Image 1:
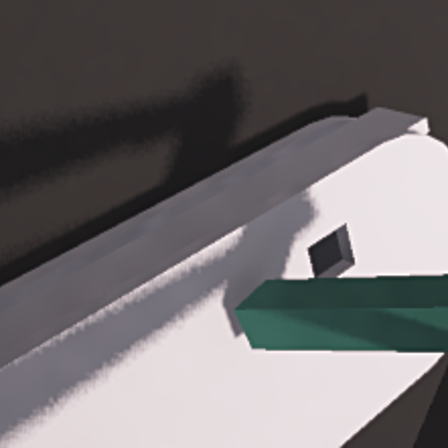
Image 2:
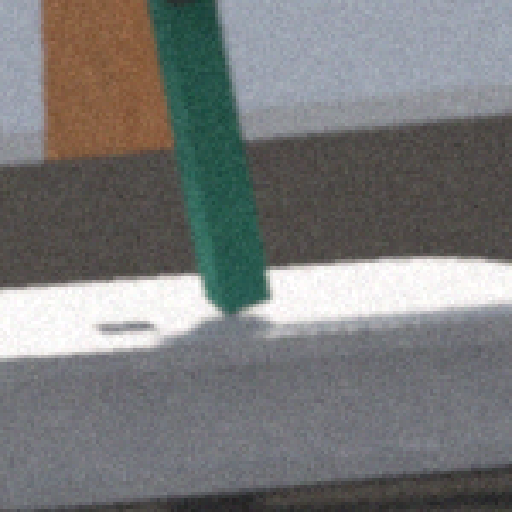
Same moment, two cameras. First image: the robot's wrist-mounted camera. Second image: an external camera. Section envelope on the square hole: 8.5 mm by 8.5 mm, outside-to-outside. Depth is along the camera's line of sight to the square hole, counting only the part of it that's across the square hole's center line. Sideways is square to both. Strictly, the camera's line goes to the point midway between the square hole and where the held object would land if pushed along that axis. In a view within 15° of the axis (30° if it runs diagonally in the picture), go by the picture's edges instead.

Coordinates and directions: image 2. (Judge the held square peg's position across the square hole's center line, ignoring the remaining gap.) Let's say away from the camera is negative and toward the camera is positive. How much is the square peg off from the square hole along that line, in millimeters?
-4.8 mm

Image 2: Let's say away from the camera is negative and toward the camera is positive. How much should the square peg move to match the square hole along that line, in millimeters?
+4.8 mm

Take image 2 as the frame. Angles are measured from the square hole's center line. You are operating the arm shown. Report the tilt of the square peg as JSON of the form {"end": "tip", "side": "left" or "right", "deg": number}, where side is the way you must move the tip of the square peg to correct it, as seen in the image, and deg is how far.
{"end": "tip", "side": "left", "deg": 9}

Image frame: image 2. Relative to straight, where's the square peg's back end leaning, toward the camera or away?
It's leaning toward the camera.

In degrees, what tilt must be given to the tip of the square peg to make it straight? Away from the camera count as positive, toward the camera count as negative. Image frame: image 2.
-14°

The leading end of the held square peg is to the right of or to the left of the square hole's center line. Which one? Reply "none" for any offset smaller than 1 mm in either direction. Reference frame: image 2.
right

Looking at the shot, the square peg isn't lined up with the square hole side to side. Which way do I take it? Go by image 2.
Left
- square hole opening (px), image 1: [331, 256]
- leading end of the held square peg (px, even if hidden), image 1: [257, 314]
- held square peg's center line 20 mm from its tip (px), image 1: [353, 313]
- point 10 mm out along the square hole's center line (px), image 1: [370, 271]
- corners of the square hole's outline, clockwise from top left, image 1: [306, 248], [346, 222], [355, 264], [317, 291]
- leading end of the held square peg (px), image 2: [239, 301]
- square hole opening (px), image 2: [125, 327]
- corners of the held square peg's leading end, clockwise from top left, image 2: [208, 301], [251, 287], [269, 302], [226, 316]
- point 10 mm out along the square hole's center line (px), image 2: [123, 256]
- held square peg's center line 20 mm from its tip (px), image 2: [214, 172]
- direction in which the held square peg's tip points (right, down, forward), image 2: [0.17, 0.89, 0.42]
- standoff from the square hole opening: 2.4 mm
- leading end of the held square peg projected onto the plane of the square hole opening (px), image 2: [239, 318]
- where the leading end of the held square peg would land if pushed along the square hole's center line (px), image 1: [248, 309]
